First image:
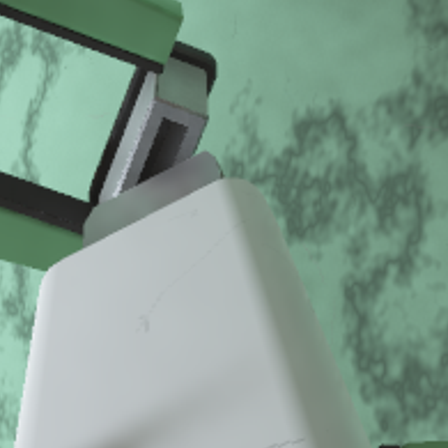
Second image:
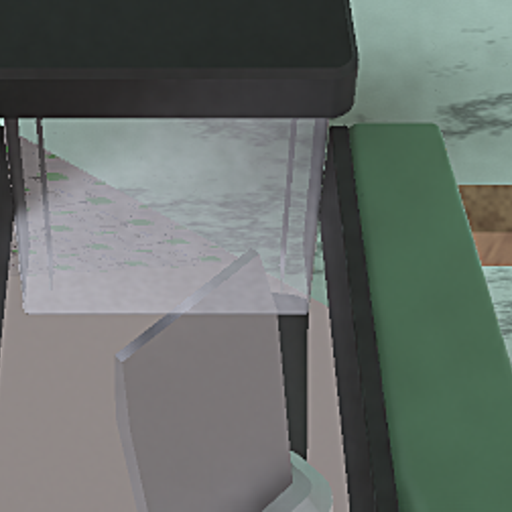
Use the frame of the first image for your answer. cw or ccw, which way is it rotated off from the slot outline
cw

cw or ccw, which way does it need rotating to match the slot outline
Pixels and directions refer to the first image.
ccw

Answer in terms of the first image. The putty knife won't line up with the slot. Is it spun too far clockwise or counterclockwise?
It's spun 41° too far clockwise.

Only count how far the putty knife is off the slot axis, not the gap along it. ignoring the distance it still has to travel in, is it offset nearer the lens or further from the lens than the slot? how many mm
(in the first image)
nearer the lens, 2 mm

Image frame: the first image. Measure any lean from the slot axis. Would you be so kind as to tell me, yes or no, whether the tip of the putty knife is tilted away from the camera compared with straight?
Yes

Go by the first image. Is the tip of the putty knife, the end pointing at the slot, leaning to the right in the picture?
No

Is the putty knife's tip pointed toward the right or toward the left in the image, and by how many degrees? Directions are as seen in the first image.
Toward the left, 2°

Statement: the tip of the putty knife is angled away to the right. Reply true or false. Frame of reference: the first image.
false
